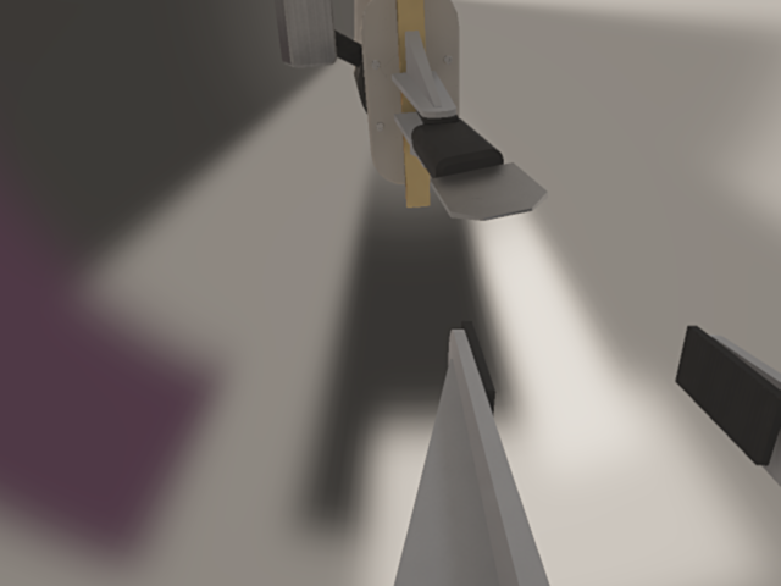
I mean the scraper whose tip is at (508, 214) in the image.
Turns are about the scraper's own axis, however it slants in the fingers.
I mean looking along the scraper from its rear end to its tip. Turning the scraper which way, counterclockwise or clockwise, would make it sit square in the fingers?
counterclockwise
